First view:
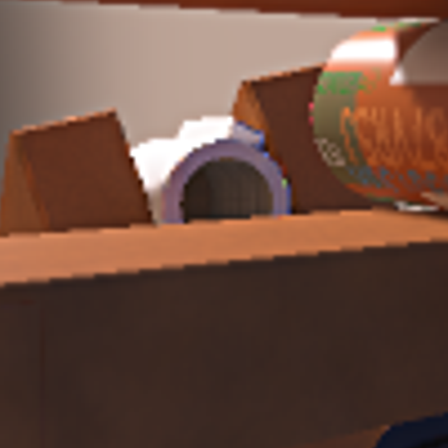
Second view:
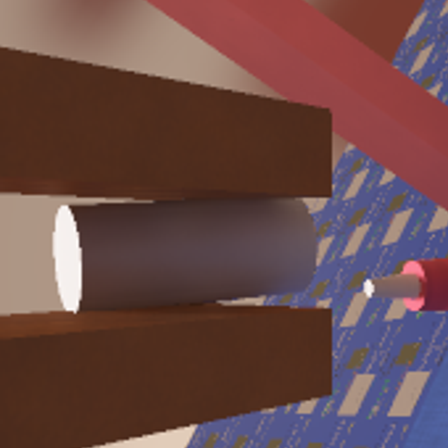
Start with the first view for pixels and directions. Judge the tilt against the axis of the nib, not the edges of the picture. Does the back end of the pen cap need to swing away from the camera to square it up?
No
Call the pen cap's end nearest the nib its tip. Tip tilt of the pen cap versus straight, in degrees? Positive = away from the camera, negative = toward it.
-2.5°
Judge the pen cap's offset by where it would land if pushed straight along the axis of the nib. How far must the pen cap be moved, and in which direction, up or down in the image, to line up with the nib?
9.4 mm up
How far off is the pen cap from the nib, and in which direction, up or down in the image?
9.4 mm down
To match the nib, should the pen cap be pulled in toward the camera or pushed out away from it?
Pushed out
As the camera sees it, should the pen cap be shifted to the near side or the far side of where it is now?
the far side
